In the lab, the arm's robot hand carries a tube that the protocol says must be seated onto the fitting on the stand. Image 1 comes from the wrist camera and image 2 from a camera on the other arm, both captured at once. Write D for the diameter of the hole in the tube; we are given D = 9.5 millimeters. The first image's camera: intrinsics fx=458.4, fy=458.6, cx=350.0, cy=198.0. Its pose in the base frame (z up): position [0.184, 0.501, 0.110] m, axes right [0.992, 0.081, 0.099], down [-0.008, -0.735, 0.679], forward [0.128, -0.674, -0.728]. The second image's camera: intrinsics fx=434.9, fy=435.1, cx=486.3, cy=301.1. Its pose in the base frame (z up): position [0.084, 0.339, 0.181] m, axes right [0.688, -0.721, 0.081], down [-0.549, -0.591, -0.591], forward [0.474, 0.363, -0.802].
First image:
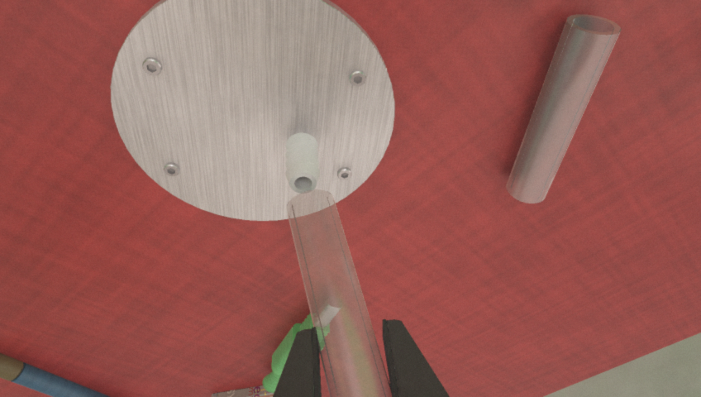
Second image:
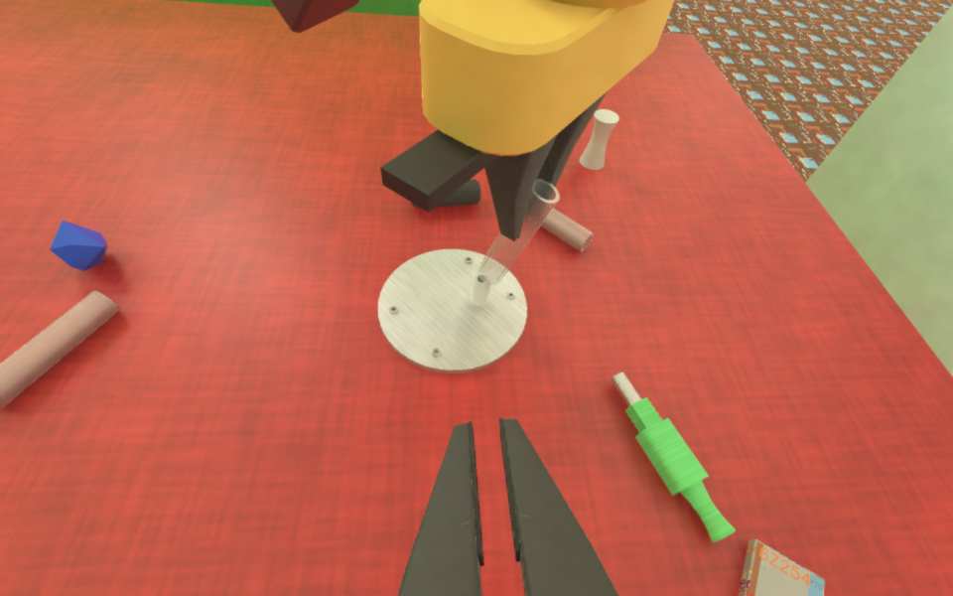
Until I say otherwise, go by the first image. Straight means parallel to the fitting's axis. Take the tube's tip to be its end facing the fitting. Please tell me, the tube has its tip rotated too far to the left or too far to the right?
Too far to the left.

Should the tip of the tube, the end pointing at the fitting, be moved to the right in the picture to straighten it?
Yes

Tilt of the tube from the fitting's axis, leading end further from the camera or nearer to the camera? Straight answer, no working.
nearer

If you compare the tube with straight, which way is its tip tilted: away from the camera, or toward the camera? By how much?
Toward the camera, 14.5 degrees

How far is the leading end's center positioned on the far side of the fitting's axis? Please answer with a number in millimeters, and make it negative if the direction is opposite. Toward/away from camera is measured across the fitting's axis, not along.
3.0

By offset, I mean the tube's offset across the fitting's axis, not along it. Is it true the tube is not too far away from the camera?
No
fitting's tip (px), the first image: (303, 183)
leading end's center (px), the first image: (310, 203)
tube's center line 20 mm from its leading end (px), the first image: (328, 273)
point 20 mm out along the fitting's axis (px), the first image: (305, 240)
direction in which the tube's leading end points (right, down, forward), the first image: [-0.27, -0.82, 0.51]
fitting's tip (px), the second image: (481, 278)
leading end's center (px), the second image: (489, 274)
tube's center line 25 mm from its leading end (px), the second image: (511, 240)
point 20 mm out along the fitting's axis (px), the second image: (485, 250)
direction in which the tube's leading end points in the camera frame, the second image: [-0.38, 0.53, 0.76]
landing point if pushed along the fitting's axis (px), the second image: (488, 280)
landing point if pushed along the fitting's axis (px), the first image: (309, 191)

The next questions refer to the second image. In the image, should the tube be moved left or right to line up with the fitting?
Left
